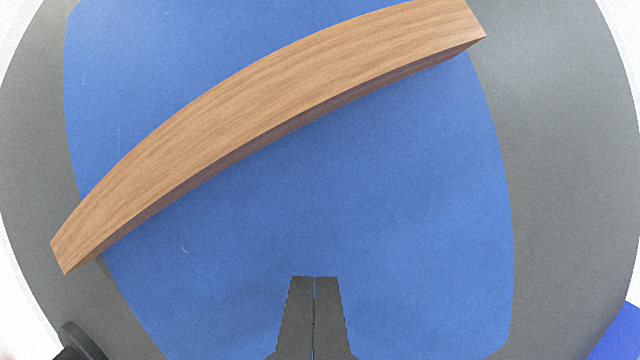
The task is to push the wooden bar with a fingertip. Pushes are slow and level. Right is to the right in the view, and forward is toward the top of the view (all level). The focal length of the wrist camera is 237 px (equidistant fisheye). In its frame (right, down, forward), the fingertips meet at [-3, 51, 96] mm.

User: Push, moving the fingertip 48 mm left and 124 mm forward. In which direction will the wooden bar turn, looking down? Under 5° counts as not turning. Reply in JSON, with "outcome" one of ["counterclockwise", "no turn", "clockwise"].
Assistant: {"outcome": "counterclockwise"}

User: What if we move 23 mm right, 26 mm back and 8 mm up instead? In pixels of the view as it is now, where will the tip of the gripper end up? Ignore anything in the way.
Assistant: [362, 345]
